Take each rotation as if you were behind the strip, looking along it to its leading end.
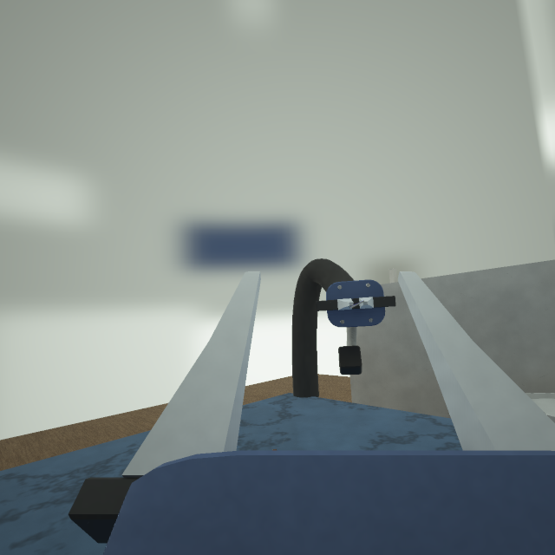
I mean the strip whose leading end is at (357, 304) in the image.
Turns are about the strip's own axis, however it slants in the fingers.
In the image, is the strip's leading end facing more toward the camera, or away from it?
Toward
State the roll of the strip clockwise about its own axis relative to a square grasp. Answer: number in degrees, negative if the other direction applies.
23
